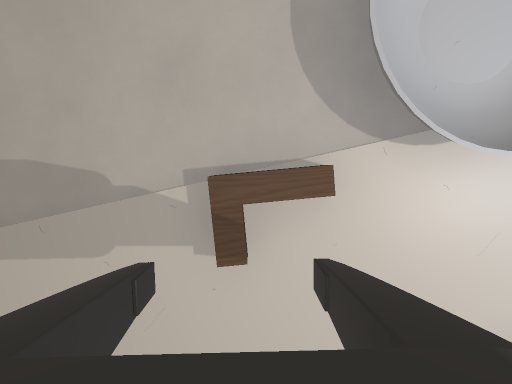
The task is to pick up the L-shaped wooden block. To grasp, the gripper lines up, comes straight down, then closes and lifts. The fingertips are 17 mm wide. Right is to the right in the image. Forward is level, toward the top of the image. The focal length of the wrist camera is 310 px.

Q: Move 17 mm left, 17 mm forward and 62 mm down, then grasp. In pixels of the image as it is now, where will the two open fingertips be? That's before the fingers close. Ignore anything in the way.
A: (158, 223) and (274, 221)

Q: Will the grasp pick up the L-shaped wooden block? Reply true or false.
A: true

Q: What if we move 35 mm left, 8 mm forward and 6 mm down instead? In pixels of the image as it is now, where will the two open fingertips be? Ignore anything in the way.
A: (94, 258) and (247, 255)

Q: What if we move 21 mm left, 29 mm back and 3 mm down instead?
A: (119, 327) and (272, 323)

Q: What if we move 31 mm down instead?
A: (170, 259) and (303, 256)

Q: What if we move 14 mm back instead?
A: (155, 301) and (312, 298)

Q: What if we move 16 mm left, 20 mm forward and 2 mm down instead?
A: (125, 239) and (283, 235)

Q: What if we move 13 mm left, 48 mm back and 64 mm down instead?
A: (166, 309) and (278, 306)
